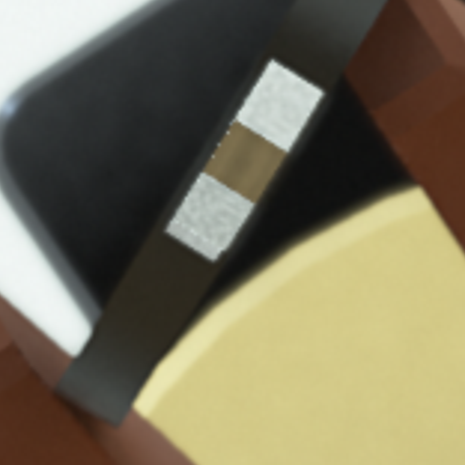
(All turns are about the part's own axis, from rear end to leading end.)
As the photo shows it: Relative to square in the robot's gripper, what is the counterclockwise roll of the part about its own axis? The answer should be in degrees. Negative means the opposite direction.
25
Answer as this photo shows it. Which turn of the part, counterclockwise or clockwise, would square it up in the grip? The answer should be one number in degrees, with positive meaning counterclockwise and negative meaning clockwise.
-25
